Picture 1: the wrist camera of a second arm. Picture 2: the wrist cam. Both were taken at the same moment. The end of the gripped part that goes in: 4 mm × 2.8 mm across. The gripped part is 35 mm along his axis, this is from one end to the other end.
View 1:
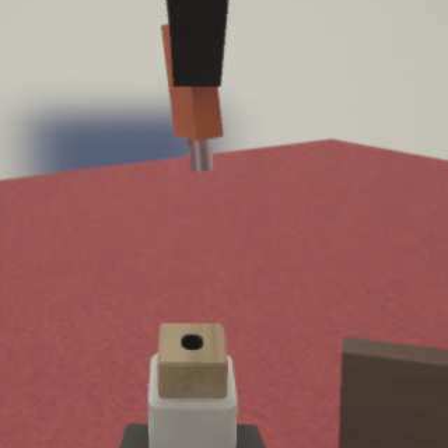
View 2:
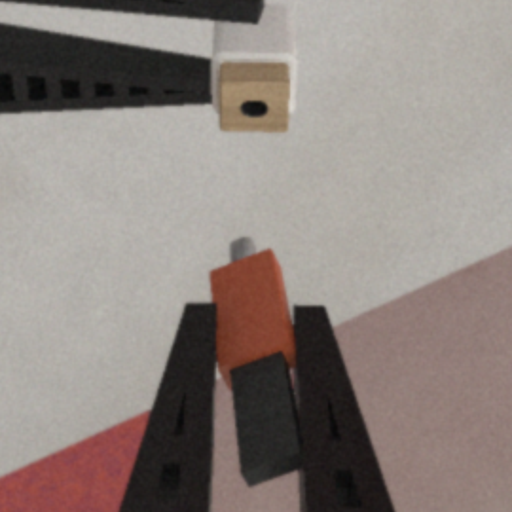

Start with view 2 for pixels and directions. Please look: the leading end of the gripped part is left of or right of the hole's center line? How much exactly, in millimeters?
2.0 mm left
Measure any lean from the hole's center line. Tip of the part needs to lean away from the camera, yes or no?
No
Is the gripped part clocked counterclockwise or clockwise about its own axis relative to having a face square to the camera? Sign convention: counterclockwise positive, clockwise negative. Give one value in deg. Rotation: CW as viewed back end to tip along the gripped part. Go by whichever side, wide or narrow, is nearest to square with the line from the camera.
+16
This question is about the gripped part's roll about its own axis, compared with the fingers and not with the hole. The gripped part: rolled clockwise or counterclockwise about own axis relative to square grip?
Counterclockwise
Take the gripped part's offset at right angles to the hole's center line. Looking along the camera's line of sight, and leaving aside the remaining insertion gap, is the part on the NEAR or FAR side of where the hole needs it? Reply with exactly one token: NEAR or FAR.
FAR
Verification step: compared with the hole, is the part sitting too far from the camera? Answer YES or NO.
YES
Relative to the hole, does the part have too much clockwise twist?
No.
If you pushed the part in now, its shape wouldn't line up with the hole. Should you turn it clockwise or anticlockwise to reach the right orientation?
Turn it clockwise.
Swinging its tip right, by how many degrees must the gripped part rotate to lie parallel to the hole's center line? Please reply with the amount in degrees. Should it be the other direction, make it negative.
+6
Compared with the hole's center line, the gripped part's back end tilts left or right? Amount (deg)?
6 degrees right
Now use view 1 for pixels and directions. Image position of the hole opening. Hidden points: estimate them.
[192, 341]
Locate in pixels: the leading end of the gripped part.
[202, 169]
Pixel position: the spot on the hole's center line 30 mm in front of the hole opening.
[192, 160]
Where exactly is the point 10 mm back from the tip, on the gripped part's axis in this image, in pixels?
[194, 101]
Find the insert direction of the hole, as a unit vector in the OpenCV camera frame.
[0.01, 0.97, 0.25]
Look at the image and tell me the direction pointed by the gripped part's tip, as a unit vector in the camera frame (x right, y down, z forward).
[0.12, 0.98, 0.14]
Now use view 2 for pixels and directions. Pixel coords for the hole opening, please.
[254, 108]
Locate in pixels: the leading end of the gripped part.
[241, 245]
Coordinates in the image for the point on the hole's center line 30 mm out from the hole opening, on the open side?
[255, 243]
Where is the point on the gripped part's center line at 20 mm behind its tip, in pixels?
[257, 358]
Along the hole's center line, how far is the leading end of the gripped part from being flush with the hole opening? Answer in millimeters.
29.2 mm
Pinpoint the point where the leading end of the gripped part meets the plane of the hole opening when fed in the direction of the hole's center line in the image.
[242, 114]
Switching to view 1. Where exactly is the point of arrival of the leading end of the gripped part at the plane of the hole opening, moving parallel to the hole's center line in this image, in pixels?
[200, 348]
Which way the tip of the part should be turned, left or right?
It should be turned to the left.
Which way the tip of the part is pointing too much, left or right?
It points too much to the right.
